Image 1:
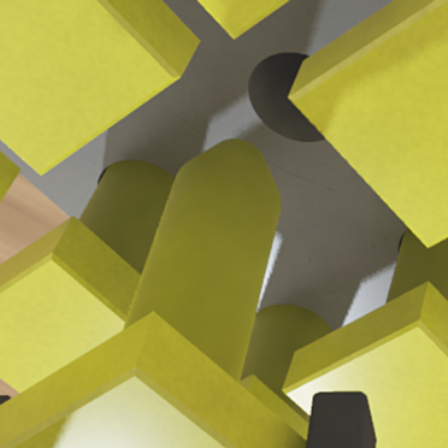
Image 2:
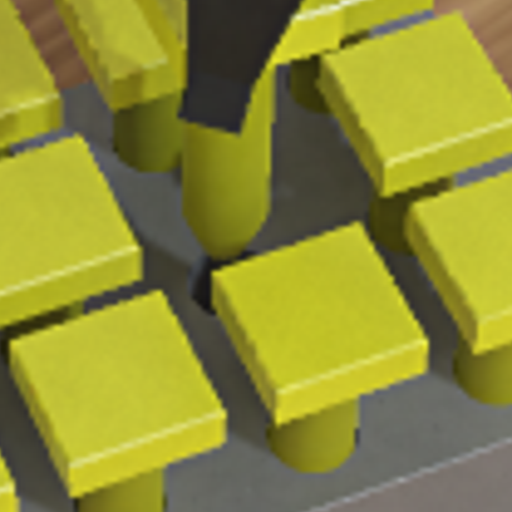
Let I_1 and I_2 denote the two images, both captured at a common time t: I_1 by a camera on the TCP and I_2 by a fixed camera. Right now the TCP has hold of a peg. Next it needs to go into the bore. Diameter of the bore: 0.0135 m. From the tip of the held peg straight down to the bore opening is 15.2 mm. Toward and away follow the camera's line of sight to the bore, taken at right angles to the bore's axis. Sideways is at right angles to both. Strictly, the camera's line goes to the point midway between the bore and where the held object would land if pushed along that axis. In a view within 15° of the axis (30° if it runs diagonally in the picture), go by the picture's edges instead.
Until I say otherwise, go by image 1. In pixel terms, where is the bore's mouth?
[299, 98]
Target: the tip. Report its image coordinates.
[238, 161]
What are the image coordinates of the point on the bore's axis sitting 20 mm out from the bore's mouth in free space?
[262, 187]
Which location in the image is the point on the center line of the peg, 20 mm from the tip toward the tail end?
[208, 262]
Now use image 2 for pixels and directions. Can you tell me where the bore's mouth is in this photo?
[230, 282]
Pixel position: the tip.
[223, 243]
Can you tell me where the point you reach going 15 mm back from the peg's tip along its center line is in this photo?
[225, 173]
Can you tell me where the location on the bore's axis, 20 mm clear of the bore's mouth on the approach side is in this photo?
[231, 202]
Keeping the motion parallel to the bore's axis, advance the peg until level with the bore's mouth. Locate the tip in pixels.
[222, 303]
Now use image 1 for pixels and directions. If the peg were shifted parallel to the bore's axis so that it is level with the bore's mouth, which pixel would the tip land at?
[267, 95]
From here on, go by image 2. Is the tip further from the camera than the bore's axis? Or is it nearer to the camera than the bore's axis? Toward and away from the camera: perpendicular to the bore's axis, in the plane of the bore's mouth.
Nearer
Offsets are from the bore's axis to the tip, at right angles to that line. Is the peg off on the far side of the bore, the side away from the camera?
No
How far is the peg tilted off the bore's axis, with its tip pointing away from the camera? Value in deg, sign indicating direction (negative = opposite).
-5
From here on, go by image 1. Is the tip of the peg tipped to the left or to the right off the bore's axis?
Left
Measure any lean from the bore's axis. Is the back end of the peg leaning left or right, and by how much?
Right, 4°
